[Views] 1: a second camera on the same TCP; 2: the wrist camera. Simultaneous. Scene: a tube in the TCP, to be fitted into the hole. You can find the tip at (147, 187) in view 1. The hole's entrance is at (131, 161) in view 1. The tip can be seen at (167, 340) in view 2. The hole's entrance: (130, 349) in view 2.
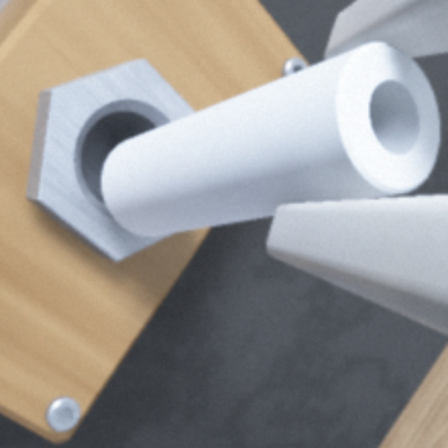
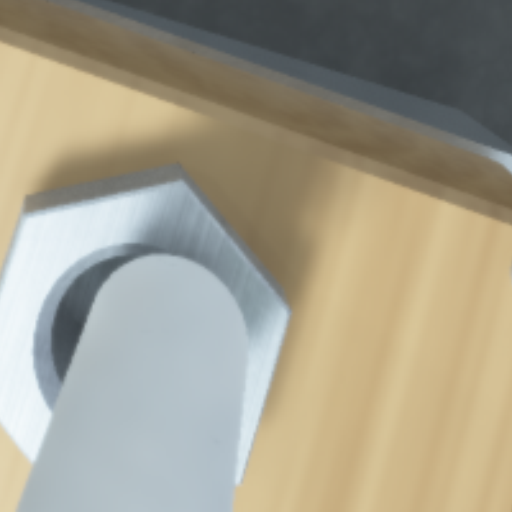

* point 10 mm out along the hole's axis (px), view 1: (158, 162)
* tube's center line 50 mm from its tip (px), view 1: (345, 131)
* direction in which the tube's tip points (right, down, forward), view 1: [-0.62, 0.06, 0.79]
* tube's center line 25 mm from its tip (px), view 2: (133, 482)
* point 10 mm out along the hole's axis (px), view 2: (134, 395)
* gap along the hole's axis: 3.8 mm
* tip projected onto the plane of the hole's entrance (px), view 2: (165, 324)
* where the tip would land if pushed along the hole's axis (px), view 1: (137, 186)
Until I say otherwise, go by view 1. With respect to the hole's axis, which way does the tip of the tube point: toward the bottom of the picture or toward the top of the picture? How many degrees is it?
down, 11°
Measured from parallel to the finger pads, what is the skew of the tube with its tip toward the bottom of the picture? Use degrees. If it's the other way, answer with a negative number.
+11
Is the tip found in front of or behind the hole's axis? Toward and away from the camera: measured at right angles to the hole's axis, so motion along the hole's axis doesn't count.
behind
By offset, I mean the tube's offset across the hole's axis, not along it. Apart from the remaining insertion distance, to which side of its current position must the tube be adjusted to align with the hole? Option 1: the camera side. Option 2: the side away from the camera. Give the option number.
1
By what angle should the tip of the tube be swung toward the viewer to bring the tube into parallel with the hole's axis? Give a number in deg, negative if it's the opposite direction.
-1
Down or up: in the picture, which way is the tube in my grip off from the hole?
down
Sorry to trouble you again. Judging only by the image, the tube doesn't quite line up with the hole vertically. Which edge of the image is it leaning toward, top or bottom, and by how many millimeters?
Bottom, 4.4 mm
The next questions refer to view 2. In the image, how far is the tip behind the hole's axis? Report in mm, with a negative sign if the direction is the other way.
-2.1
